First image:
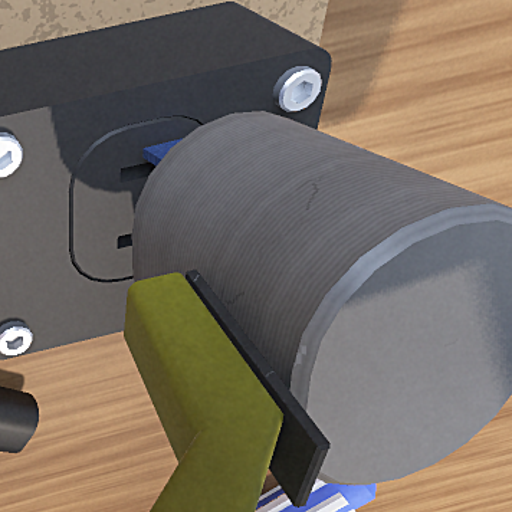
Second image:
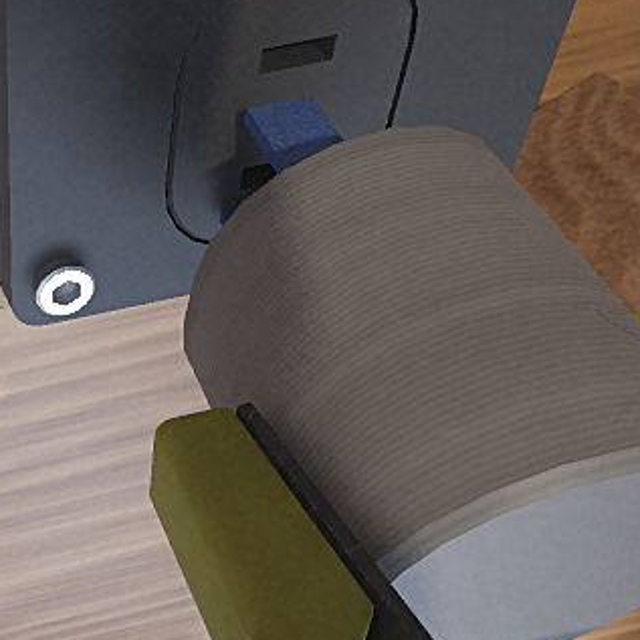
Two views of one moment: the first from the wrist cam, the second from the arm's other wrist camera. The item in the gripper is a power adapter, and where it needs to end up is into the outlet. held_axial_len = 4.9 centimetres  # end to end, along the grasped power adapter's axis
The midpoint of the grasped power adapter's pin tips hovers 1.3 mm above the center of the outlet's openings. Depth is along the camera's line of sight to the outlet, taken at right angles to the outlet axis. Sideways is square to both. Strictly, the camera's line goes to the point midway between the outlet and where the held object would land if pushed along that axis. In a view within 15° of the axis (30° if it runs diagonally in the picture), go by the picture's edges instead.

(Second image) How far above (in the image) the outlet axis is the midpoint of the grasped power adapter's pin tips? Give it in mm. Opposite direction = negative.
-4.3

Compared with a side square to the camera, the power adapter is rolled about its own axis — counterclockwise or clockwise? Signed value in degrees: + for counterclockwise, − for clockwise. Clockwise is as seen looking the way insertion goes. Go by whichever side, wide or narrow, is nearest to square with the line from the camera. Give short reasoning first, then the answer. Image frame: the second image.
Across its tip, its midline runs from (230, 165) to (292, 154)
Square to the camera, that would run from (232, 178) to (291, 141)
So it's rolled about 34° clockwise
=> -34

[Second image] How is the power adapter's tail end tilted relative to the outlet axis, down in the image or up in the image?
Down
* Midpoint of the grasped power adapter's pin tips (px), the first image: (161, 186)
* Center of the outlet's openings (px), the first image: (140, 205)
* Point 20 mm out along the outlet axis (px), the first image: (205, 280)
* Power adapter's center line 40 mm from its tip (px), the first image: (355, 318)
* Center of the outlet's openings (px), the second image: (285, 116)
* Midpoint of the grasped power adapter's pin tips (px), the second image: (261, 160)
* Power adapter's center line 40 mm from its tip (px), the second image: (467, 487)
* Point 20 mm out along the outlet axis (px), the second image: (400, 223)
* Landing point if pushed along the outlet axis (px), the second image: (255, 153)
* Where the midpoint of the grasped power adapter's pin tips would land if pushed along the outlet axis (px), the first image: (157, 182)

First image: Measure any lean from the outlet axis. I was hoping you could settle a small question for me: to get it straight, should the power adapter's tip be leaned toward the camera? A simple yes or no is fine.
Yes
